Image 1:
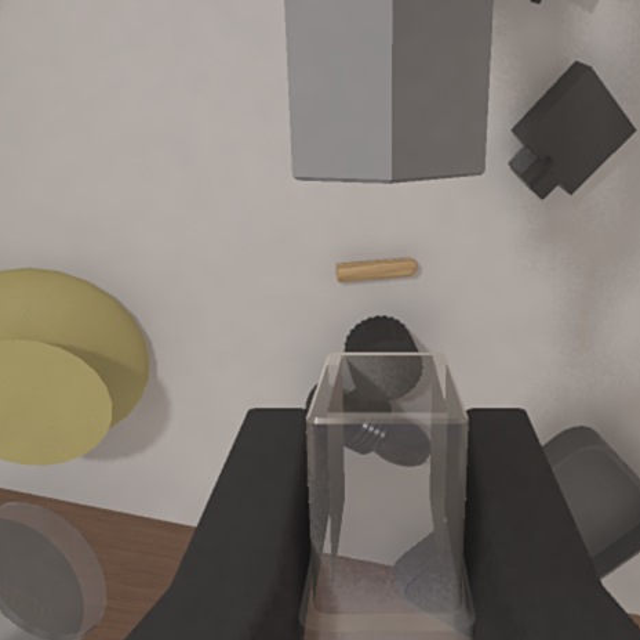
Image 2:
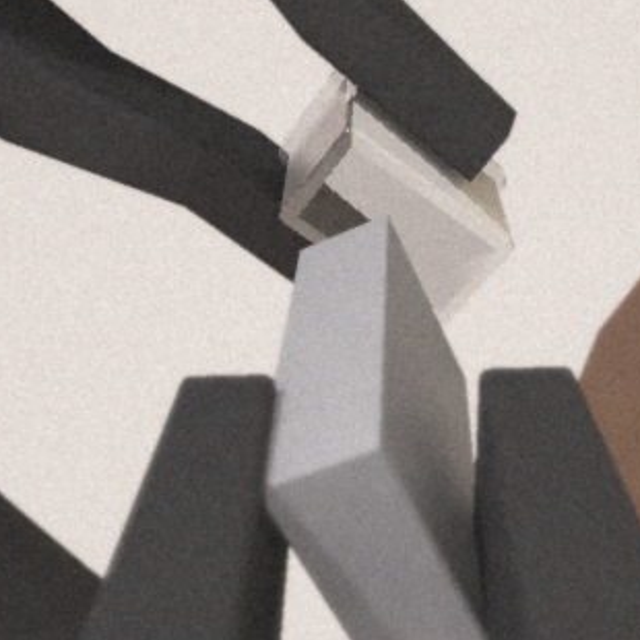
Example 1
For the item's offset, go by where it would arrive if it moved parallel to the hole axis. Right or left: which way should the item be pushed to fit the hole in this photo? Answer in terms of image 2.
It should be pushed to the right.
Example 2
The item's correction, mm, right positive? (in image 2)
2 mm
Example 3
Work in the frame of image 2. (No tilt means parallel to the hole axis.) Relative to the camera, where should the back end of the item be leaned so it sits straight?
Away from the camera
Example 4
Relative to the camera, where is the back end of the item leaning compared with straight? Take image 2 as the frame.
Toward the camera
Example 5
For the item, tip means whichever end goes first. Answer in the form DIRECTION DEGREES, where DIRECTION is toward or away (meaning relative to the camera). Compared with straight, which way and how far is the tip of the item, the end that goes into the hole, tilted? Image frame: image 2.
away 2
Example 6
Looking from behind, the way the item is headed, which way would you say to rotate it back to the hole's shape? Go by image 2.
Counterclockwise.
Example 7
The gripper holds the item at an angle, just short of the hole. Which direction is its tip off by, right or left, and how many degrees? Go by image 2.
Right, 2 degrees
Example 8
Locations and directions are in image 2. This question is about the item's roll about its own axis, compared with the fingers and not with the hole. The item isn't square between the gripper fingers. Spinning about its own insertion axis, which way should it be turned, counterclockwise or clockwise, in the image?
clockwise
